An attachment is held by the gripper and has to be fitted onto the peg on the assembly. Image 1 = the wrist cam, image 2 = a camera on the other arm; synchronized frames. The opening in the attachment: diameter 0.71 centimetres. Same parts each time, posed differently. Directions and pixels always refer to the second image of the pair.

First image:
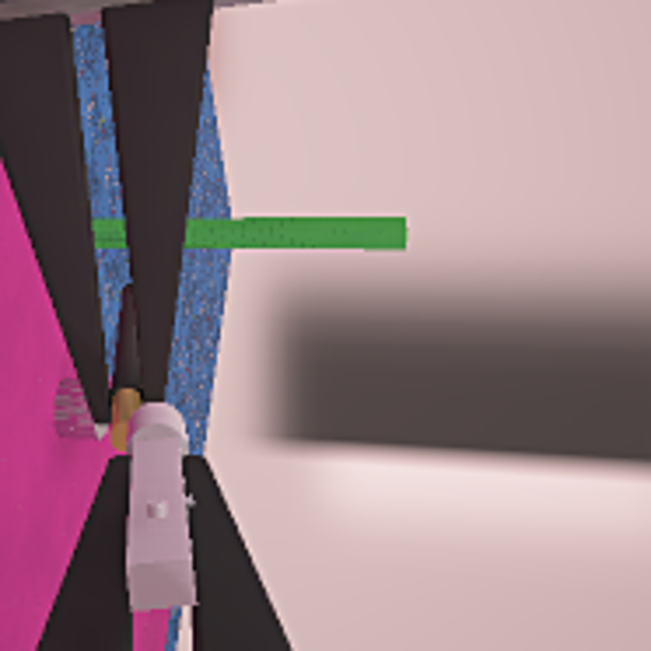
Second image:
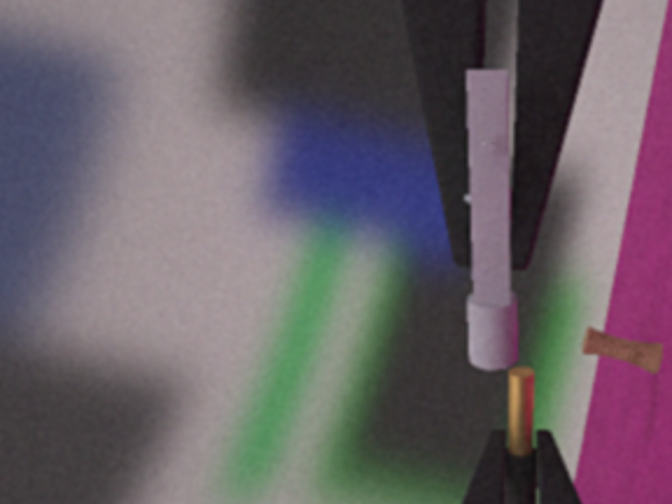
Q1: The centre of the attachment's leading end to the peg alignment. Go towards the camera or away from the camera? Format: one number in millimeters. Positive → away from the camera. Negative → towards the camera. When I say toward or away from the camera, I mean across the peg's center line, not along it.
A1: 2.5
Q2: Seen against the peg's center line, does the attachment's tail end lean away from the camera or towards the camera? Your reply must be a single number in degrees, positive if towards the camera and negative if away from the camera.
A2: 5

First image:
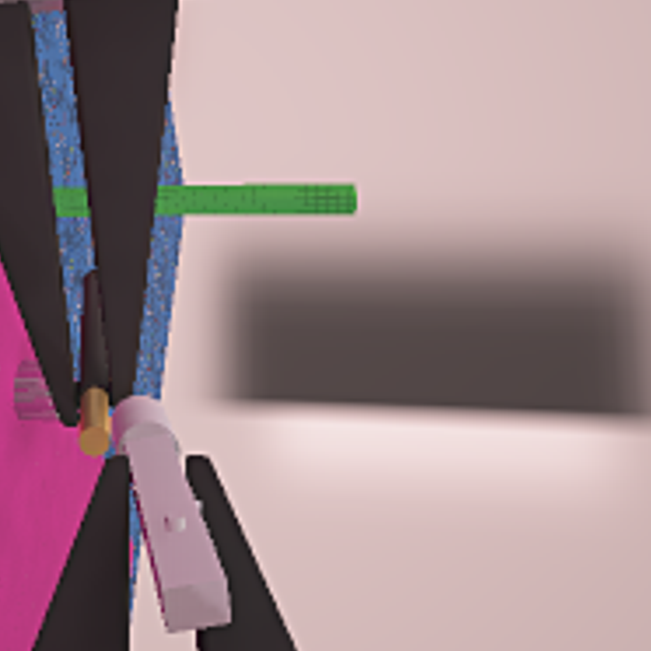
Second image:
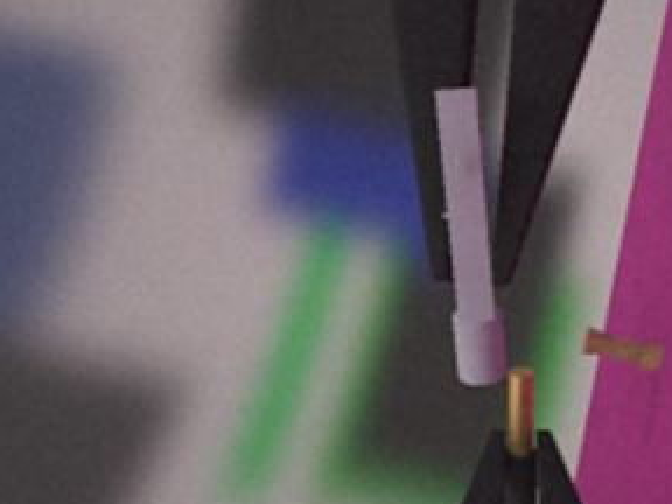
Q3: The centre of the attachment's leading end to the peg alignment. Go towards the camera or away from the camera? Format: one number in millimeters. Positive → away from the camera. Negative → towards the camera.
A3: 2.8
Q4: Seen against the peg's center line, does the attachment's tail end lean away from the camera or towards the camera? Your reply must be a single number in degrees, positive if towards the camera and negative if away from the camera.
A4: 3

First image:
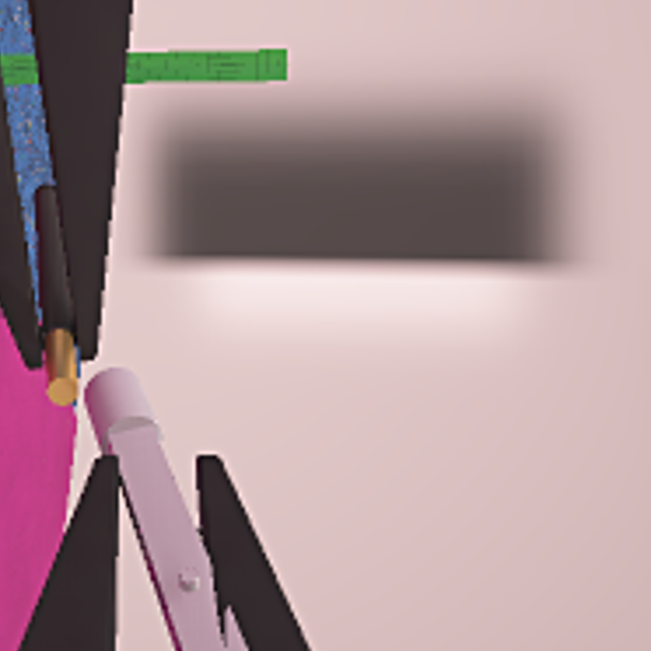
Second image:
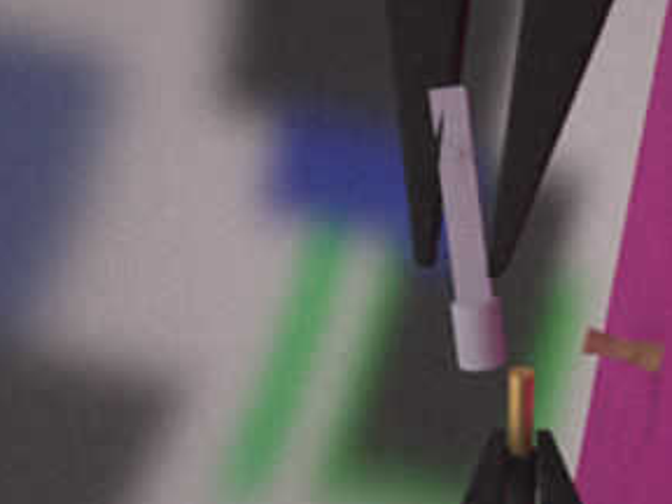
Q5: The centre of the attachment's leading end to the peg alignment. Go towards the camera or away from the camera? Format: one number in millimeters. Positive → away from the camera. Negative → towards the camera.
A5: -0.9
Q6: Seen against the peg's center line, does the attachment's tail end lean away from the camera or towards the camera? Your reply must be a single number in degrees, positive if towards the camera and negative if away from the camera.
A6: -7
